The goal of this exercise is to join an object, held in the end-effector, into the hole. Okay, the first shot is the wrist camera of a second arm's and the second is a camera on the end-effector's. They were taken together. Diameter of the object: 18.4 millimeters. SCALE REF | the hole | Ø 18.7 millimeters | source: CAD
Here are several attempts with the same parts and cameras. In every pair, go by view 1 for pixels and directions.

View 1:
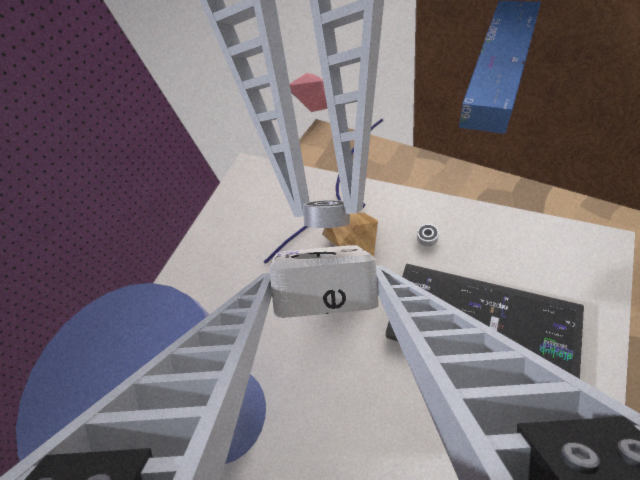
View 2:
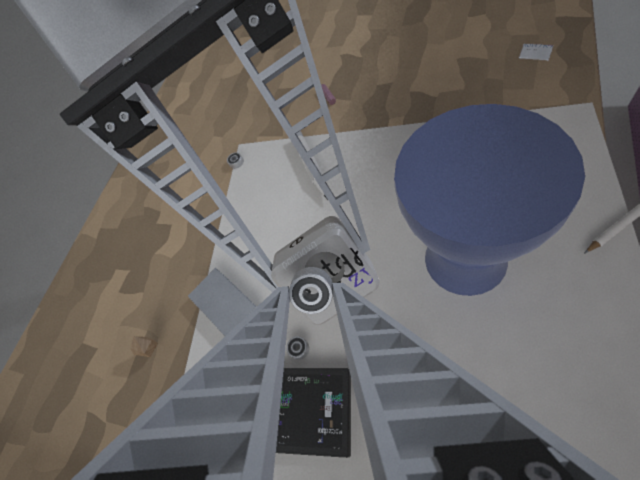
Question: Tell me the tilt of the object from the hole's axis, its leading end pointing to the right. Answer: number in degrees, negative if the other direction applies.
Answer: -3
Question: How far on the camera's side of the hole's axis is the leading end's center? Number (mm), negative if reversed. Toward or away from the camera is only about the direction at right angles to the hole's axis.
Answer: 2.0
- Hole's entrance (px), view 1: [313, 255]
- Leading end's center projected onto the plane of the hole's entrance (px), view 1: [329, 254]

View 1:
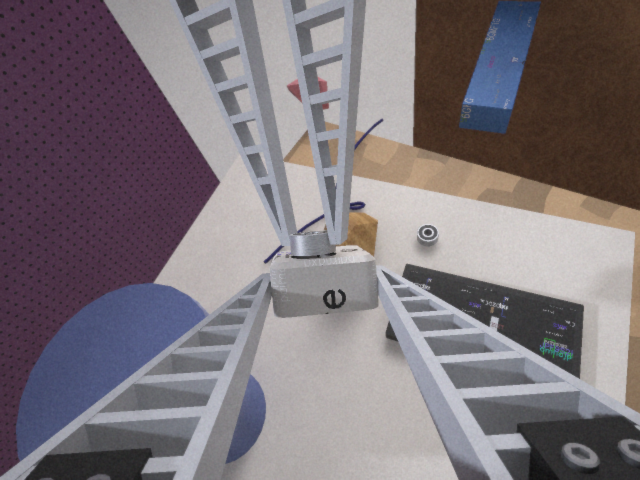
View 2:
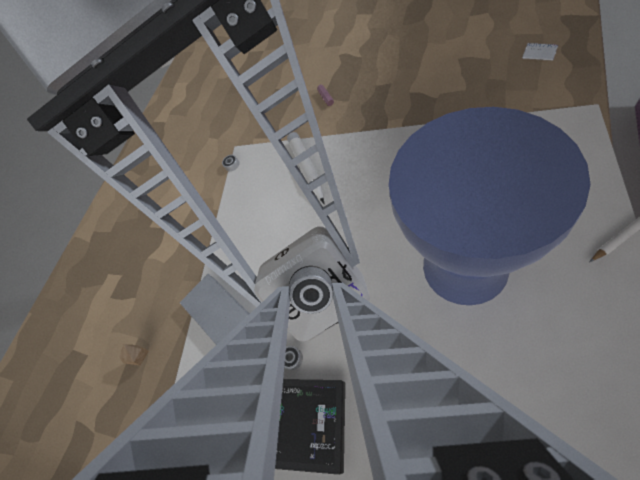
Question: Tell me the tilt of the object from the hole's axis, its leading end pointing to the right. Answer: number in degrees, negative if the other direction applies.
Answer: 1
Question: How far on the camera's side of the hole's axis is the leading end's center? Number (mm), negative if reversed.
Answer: 0.0
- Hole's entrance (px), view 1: [313, 255]
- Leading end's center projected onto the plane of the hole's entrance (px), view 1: [313, 255]

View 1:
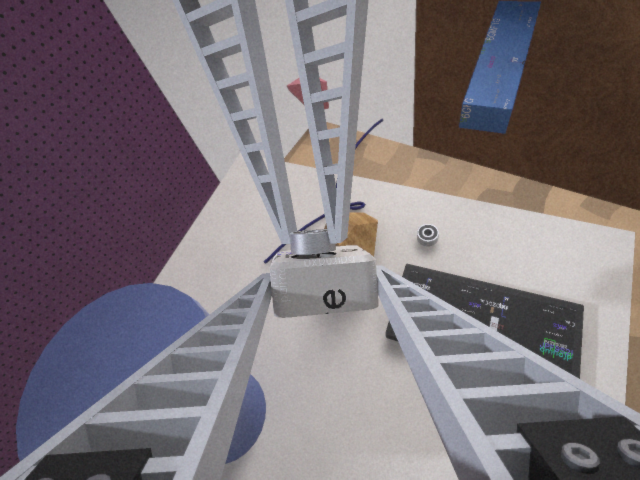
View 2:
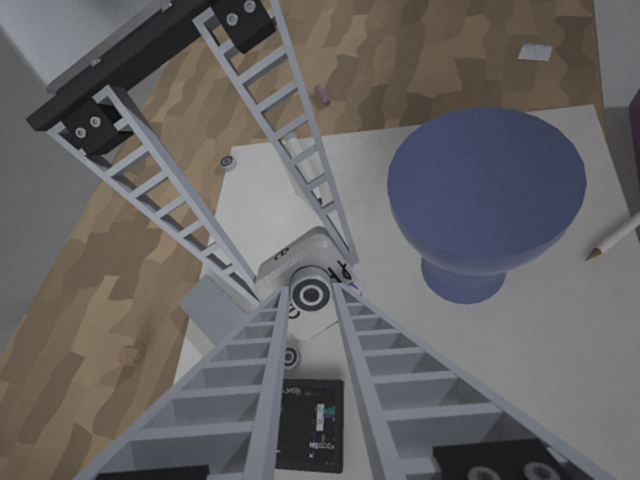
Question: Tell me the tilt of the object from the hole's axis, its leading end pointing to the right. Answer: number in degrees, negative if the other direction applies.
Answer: 0
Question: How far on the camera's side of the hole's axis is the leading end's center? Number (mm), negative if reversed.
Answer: 0.0
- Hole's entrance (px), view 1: [313, 255]
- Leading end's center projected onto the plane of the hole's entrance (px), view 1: [313, 255]
